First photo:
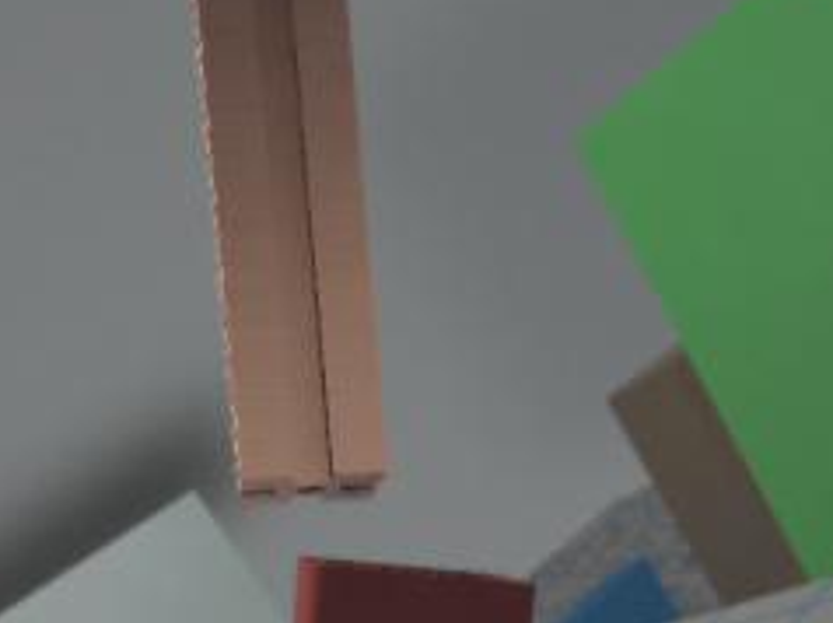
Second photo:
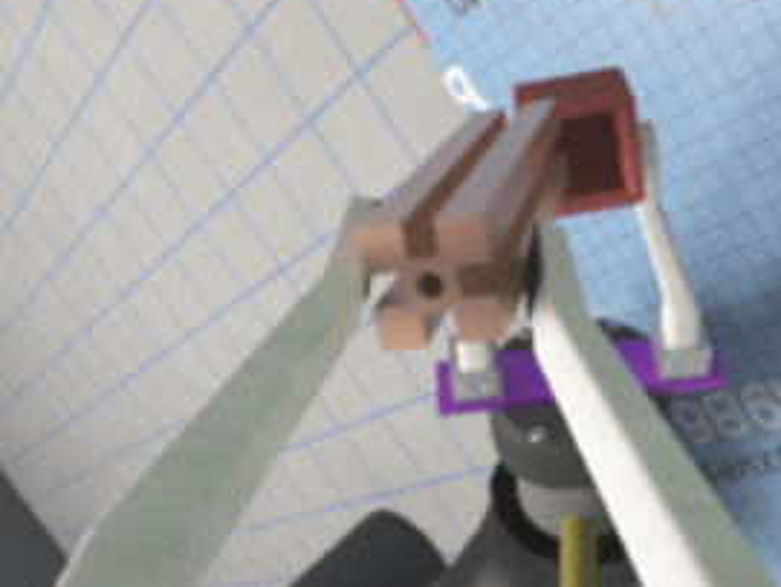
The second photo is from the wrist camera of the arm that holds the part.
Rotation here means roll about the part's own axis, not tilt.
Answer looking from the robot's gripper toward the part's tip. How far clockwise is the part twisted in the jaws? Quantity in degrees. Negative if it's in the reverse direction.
-19.5
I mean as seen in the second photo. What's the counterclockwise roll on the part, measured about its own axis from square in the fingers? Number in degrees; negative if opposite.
19.5
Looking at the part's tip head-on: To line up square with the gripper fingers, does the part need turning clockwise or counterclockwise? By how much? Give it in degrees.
Counterclockwise, 19.5°
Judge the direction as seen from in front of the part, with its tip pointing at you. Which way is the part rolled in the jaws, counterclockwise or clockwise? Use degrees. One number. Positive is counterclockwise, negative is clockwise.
-19.5
